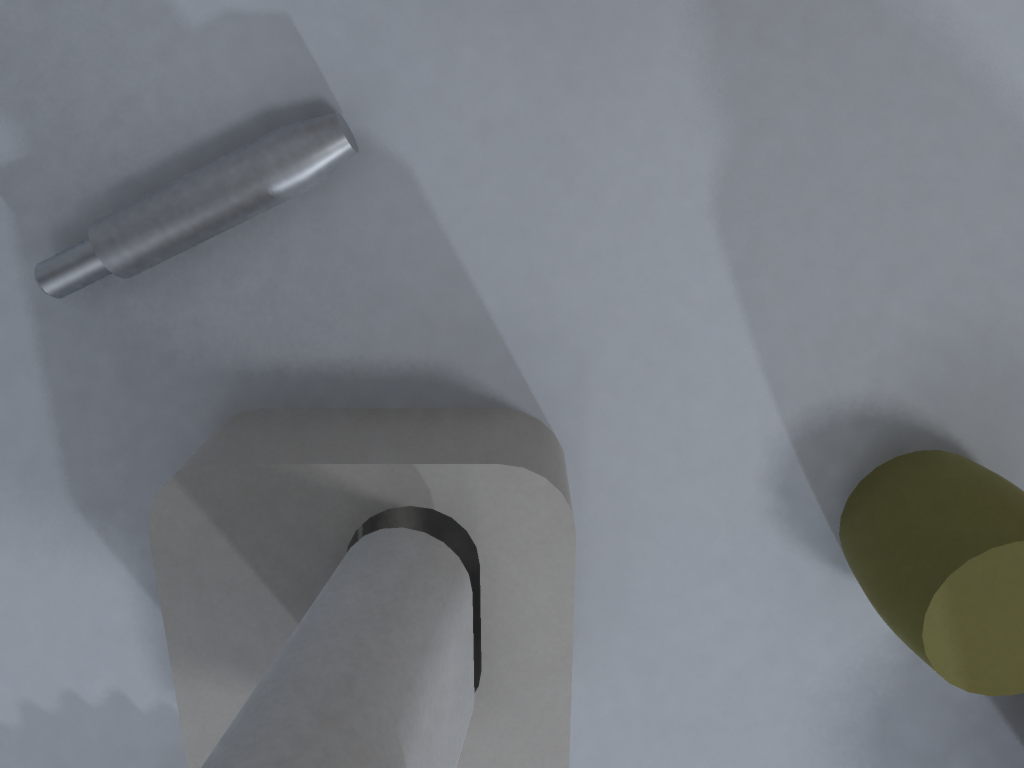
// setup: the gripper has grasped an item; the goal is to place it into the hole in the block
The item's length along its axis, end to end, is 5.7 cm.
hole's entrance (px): x=415, y=618
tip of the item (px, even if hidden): x=411, y=636
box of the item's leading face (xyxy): [353, 532, 467, 731]
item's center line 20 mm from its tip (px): x=362, y=744
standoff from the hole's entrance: 2.3 mm
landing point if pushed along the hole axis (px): x=413, y=625
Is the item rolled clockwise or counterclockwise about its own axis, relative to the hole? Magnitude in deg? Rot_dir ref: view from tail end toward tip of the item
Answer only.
0°
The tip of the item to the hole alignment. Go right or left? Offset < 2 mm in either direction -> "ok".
ok
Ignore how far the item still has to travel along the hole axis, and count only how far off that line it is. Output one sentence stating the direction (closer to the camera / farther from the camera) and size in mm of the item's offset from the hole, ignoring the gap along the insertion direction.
The item is 1.2 mm farther from the camera.
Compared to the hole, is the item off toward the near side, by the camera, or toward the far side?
Toward the far side, 1.2 mm.
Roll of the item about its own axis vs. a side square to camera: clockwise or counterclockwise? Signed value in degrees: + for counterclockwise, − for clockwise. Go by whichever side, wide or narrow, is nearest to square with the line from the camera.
+23
